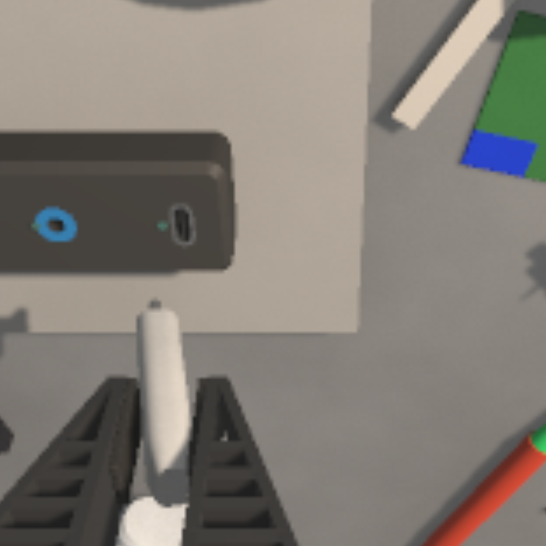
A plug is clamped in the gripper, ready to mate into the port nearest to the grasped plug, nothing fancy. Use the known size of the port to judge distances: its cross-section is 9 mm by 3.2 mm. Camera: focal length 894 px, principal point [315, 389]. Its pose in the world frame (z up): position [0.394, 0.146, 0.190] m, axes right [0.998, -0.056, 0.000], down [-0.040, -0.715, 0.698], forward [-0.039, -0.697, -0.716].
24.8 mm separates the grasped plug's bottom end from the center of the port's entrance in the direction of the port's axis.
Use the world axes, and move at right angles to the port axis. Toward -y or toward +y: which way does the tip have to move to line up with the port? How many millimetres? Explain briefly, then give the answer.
Move to the right ≈ 2.1 mm, along [0.95, -0.32, 0.00]
Move further from the camera ≈ -6.0 mm, along [-0.32, -0.95, 0.00]
y: 2.1 × -0.32 + -6.0 × -0.95 = 5.0 mm
Answer: +y, 5.0 mm

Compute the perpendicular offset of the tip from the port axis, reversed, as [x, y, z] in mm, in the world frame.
[3.9, 5.0, 0.0]

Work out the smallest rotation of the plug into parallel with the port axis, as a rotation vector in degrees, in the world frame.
[0, -11, 0]

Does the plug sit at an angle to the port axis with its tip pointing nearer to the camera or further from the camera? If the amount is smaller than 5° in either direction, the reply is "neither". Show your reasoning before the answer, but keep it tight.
If it were straight, the plug would be seen about 41° from end-on
It's seen about 39° from end-on
Its back end leans 41 - 39 = 2° nearer to the camera, so its tip points further from the camera
Answer: neither

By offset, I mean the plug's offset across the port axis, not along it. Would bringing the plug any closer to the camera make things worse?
No

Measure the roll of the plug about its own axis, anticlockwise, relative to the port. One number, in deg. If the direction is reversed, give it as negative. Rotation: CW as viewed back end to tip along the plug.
-7

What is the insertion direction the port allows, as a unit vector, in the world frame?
[0.00, 0.00, -1.00]
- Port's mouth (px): [182, 225]
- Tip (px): [154, 314]
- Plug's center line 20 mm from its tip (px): [161, 380]
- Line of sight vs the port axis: 35°
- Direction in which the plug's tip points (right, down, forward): [-0.19, -0.68, 0.71]
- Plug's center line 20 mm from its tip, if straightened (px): [141, 382]
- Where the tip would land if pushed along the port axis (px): [168, 244]
